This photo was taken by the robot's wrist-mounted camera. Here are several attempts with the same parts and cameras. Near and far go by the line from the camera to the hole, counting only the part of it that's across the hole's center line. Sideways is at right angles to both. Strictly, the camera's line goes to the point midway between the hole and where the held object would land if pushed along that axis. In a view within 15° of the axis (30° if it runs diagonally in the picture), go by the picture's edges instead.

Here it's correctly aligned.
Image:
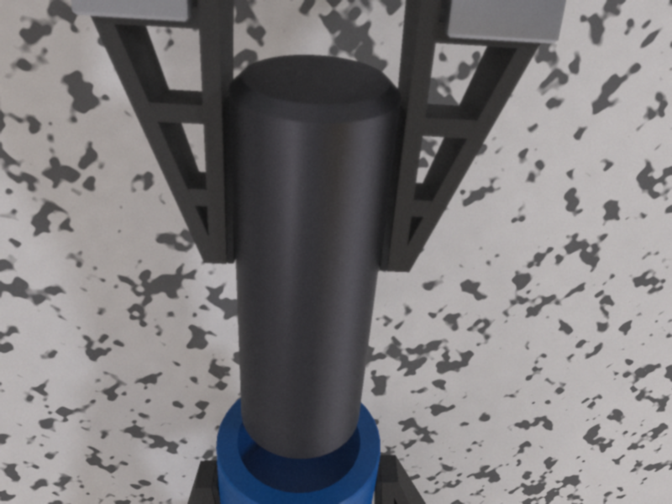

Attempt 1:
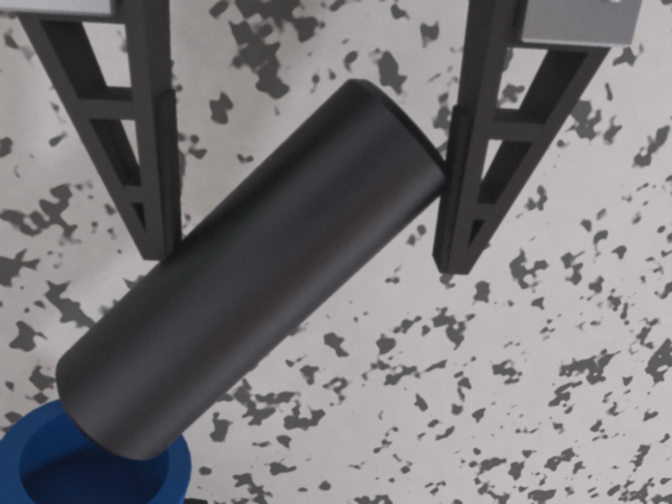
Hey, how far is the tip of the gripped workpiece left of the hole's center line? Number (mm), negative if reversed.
0.1

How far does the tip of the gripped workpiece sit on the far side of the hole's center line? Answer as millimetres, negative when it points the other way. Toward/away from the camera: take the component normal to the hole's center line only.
-0.7

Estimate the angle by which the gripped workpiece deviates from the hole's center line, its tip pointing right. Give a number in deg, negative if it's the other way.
-31

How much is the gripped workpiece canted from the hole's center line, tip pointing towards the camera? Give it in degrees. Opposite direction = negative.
10
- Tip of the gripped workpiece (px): (107, 408)
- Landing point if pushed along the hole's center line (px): (96, 462)

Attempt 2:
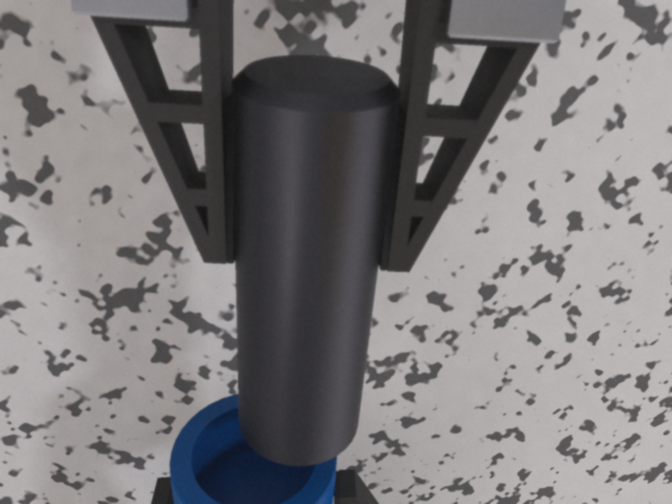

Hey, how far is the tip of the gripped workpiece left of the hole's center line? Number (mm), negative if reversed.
-10.3

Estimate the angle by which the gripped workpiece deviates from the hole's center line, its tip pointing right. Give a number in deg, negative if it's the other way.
0

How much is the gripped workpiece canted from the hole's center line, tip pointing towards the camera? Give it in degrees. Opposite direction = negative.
2
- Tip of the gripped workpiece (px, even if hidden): (298, 422)
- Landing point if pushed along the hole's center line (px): (297, 453)

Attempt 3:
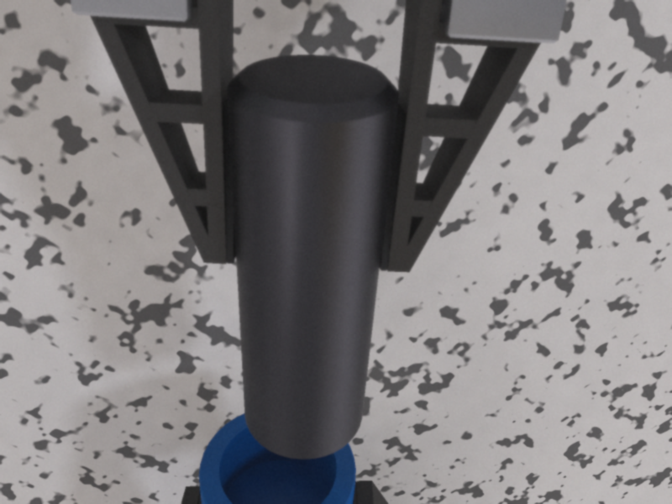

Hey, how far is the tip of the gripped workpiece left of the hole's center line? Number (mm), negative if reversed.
-5.9

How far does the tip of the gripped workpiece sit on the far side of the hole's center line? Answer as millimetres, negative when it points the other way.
-0.8

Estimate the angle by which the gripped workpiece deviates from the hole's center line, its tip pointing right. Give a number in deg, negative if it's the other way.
1

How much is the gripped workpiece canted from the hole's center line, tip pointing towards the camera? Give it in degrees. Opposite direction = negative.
0
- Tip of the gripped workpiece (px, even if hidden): (303, 414)
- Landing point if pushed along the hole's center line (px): (301, 468)

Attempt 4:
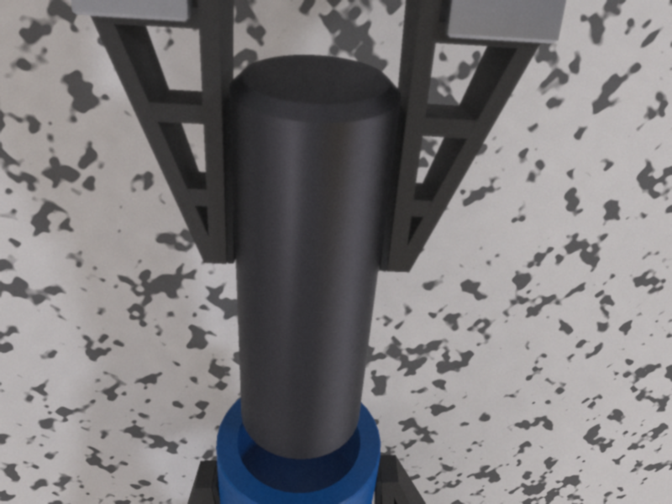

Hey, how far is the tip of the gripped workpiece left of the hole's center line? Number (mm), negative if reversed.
0.0

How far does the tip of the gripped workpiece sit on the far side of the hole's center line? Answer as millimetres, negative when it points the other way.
0.0

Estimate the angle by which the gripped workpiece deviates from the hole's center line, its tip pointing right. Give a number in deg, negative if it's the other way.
0

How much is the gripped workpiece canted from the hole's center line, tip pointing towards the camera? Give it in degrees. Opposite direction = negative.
0
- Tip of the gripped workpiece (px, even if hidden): (300, 414)
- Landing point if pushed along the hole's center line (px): (299, 437)

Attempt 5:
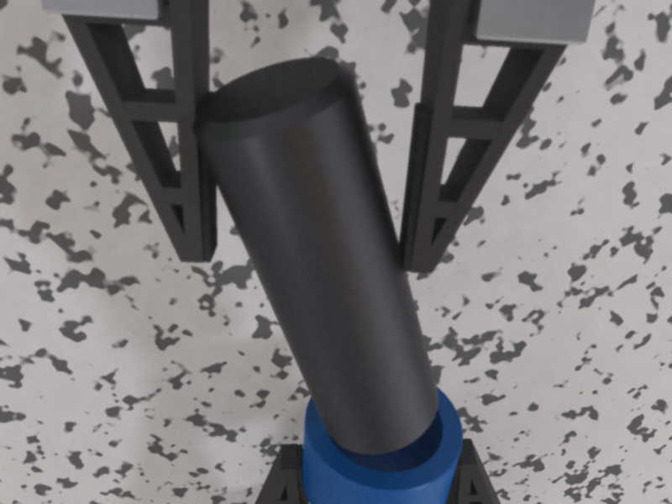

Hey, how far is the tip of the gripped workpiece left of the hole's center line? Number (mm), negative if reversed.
1.1

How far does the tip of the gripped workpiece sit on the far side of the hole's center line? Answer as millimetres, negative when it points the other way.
-5.9

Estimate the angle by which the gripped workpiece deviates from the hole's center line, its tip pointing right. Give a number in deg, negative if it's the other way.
19

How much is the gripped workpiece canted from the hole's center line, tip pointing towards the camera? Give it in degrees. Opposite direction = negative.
-5
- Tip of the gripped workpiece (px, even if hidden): (381, 408)
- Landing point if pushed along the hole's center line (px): (376, 438)

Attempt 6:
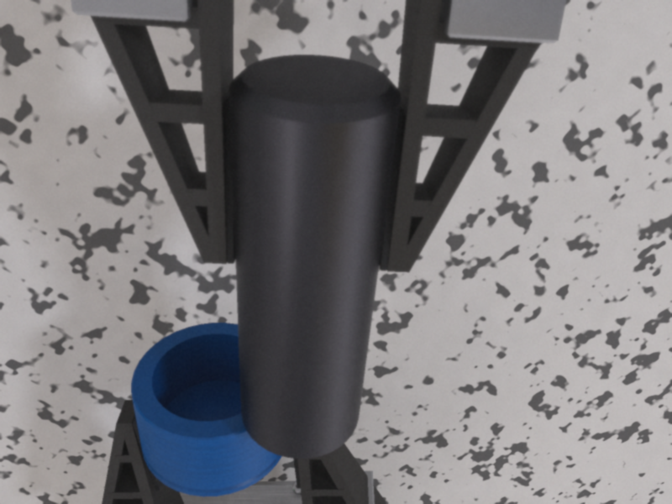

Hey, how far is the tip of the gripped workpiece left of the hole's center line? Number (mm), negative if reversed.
-21.3

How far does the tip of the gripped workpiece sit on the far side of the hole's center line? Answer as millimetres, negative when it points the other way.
-16.2

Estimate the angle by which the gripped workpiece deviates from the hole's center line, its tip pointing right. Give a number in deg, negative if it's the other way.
0

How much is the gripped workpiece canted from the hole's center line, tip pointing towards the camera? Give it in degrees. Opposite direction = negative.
0
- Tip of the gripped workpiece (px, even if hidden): (300, 413)
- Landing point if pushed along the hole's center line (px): (300, 420)

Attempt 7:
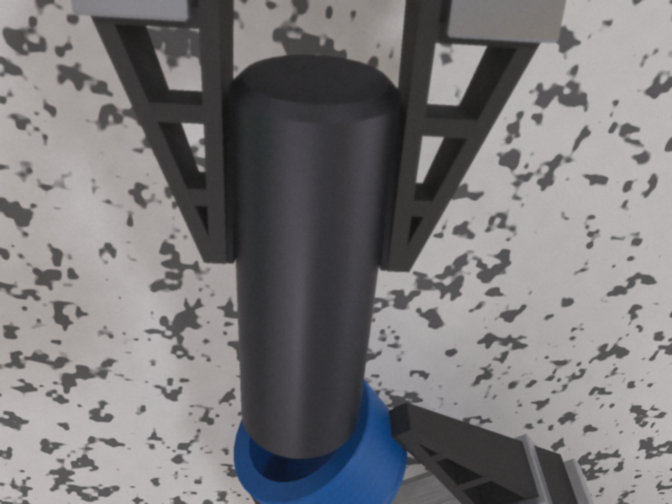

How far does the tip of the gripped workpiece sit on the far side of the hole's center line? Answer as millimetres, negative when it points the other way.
-6.9

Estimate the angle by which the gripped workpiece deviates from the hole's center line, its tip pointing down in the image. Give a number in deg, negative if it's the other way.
28

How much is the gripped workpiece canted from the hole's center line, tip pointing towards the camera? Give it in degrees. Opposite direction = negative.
-16
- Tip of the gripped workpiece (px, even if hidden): (300, 413)
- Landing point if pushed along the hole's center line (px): (318, 432)
